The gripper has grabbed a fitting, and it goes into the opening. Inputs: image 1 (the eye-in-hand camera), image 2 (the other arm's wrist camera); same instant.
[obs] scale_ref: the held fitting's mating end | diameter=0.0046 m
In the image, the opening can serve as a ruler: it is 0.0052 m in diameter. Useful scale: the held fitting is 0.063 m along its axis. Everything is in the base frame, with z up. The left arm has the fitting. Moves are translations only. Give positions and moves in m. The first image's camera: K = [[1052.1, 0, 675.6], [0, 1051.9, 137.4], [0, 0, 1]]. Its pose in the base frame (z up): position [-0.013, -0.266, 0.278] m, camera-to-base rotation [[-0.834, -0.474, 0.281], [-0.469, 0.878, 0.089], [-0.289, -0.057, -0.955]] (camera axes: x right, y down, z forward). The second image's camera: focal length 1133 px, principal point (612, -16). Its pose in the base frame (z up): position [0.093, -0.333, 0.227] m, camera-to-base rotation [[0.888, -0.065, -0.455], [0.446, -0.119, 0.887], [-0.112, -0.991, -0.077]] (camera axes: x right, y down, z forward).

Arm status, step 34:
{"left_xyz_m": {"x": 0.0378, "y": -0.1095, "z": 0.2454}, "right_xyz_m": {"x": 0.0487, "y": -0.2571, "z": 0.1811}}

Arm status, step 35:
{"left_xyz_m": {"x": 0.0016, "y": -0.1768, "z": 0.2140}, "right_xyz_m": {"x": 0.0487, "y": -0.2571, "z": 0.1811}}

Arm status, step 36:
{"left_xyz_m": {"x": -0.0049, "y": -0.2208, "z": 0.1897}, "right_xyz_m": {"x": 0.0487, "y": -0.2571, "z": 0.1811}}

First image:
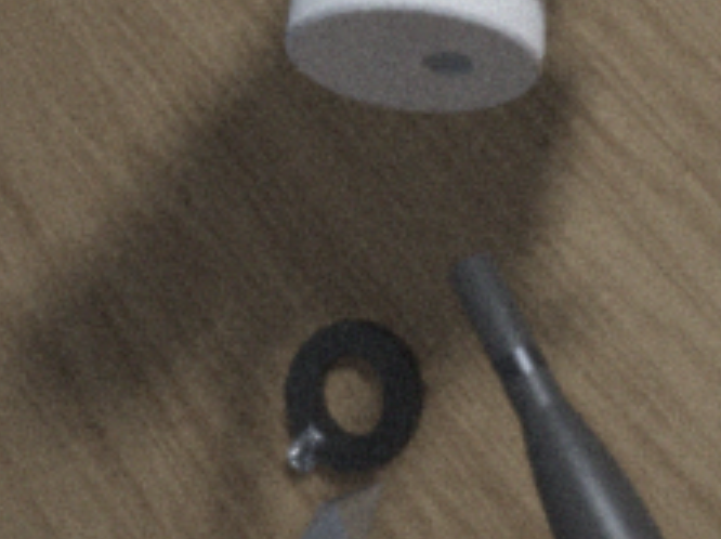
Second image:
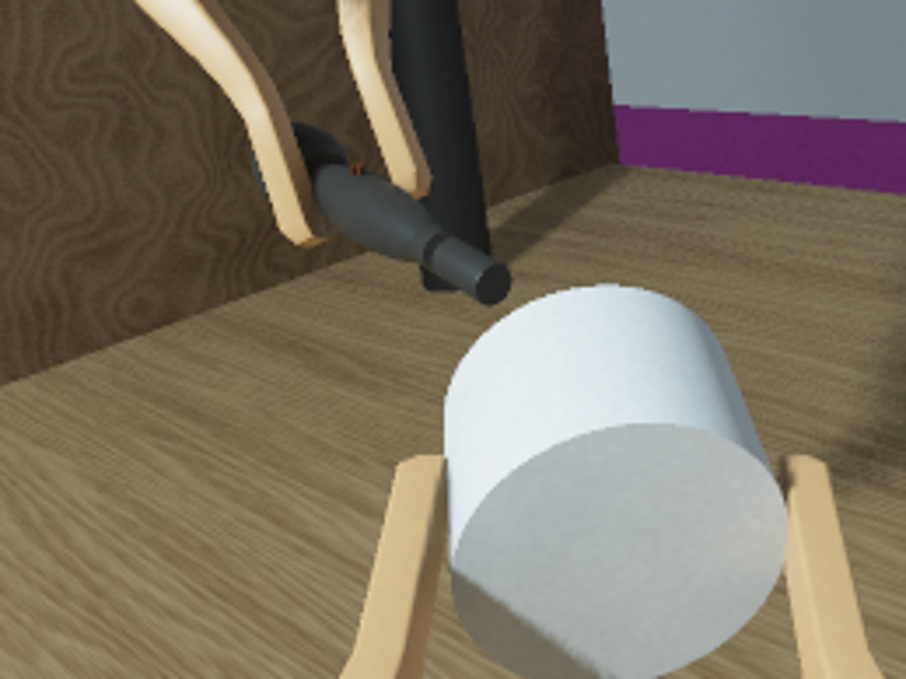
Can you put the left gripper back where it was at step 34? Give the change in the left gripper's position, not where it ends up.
{"x": 0.0427, "y": 0.1113, "z": 0.0557}
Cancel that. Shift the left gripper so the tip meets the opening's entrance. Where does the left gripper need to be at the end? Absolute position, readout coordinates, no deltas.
{"x": 0.0098, "y": -0.2353, "z": 0.1838}
